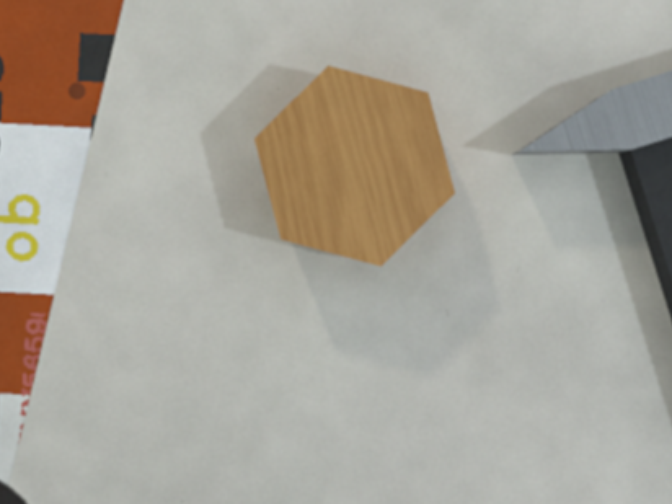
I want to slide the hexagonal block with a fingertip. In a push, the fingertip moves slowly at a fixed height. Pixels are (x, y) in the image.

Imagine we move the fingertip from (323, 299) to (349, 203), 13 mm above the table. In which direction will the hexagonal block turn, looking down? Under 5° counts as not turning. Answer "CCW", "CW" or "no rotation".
no rotation
